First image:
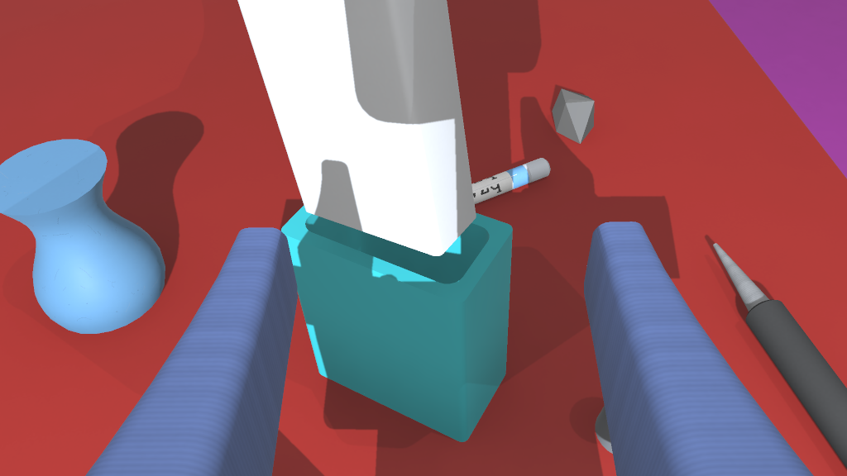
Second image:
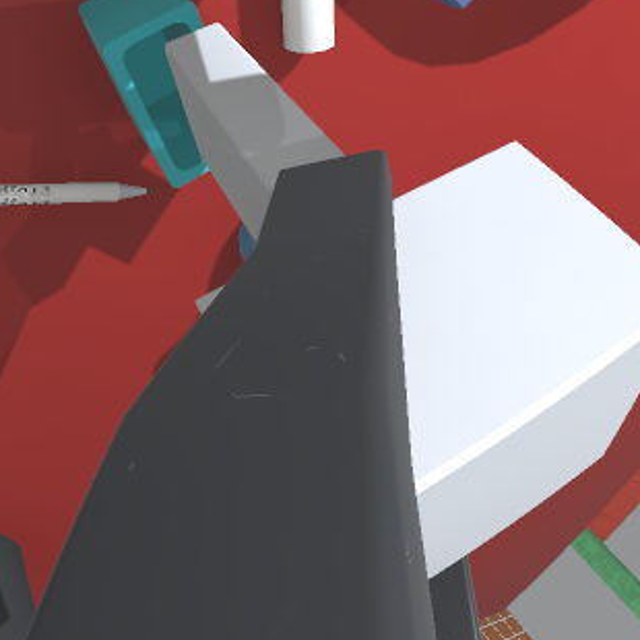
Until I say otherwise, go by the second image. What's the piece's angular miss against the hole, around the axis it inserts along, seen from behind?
4 degrees clockwise

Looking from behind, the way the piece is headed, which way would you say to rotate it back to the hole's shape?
Counterclockwise.

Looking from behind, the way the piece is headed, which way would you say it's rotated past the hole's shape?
Clockwise.

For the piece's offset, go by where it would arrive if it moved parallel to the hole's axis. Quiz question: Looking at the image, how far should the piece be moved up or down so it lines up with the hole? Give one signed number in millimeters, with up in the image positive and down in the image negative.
-4.3 mm

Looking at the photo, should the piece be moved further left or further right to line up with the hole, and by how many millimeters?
Further left, 5.4 mm

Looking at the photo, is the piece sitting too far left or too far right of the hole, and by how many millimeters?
Too far right, 5.4 mm

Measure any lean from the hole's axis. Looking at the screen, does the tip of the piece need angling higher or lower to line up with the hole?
Lower

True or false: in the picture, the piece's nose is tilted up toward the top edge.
True

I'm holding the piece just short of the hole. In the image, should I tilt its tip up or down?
Down
